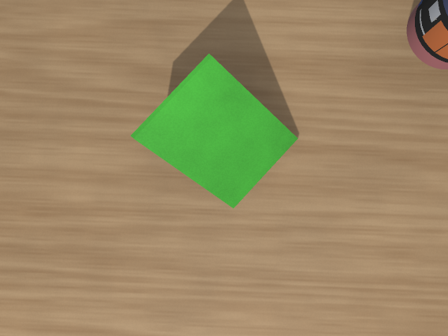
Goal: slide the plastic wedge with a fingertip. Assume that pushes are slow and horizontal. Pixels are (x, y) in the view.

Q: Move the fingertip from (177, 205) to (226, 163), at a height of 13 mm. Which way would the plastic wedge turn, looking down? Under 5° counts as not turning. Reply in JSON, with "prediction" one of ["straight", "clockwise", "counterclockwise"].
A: {"prediction": "counterclockwise"}
